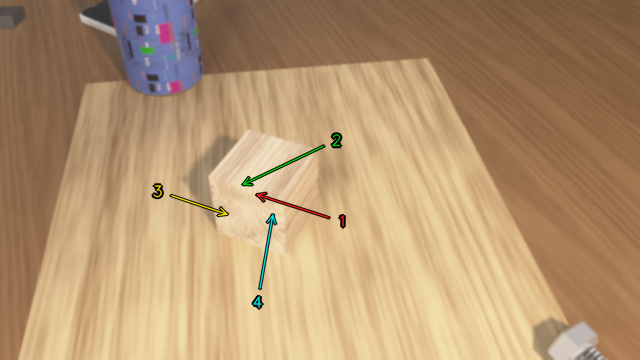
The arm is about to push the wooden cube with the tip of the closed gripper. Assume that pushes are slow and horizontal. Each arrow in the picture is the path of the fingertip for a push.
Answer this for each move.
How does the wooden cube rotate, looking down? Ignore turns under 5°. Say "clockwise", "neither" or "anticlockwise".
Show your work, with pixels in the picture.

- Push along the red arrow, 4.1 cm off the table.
Center of mass: (267, 191)
Path: (328, 217) to (257, 194)
Looking along the push, its line passes 1.9 cm left of the center of mass.
Pushing on the left turns it clockwise.
Answer: clockwise
